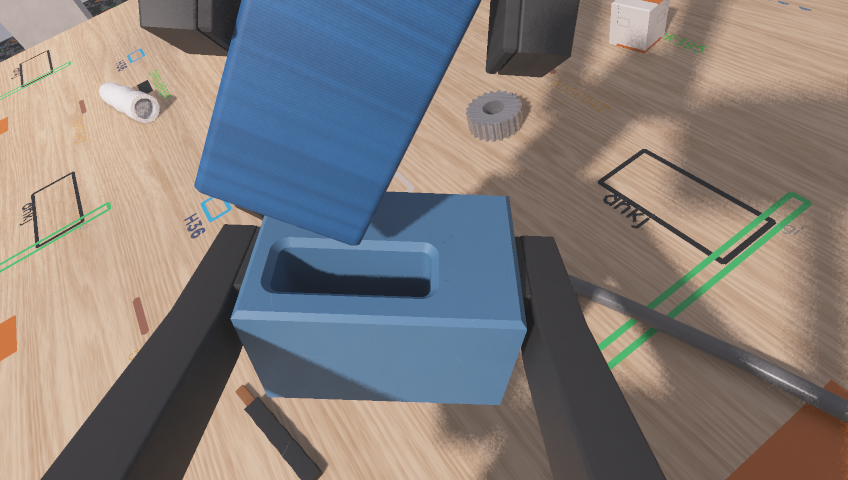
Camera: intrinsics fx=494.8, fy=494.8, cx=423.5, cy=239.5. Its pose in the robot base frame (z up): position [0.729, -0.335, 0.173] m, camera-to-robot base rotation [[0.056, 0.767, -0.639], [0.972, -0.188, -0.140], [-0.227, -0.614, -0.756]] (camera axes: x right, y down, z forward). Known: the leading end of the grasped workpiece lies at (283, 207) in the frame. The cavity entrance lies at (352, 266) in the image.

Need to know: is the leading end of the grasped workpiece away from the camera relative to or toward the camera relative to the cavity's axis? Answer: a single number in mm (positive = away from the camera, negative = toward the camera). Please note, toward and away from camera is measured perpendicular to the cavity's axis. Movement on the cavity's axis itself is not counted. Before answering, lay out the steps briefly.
Tip at (283, 207), cavity at (352, 266)
Gap along the axis ≈ 11.4 mm
Pushed straight in, it lands at (293, 244)
Its miss has a component of 32.4 px away from the camera
Scale that way ≈ 3.49 px/mm
Offset = 32.4 / 3.49 = 9.3 mm
Final answer: 9.3
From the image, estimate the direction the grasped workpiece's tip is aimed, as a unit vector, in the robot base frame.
[0.23, -0.63, -0.74]
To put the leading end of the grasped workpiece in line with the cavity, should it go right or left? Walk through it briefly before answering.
Tip at (283, 207), cavity at (352, 266)
Gap along the axis ≈ 11.4 mm
Pushed straight in, it lands at (293, 244)
Its miss has a component of 54.3 px left
Scale that way ≈ 4.69 px/mm
Offset = 54.3 / 4.69 = 11.6 mm
Final answer: Right
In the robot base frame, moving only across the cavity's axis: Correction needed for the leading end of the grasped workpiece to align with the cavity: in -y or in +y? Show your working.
Move right ≈ 11.6 mm, along [-0.21, 0.94, -0.26]
Move away from the camera ≈ -9.3 mm, along [-0.98, -0.21, 0.03]
y: 11.6 × 0.94 + -9.3 × -0.21 = 12.9 mm
Final answer: +y
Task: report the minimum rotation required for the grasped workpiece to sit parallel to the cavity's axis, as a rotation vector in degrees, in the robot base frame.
[25, 12, -3]
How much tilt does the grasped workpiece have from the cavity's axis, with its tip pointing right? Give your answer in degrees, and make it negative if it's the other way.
-27
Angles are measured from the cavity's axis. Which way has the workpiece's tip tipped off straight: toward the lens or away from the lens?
Toward the lens, by 7°.
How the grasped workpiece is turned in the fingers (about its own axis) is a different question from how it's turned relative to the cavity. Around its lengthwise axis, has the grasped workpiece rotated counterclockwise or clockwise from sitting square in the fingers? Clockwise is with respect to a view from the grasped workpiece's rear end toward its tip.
Counterclockwise
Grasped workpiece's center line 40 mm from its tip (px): (356, 16)
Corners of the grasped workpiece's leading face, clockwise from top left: (212, 168), (357, 221), (354, 246), (197, 191)
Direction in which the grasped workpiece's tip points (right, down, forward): [-0.44, 0.75, 0.50]
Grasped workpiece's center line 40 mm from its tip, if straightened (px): (234, 9)
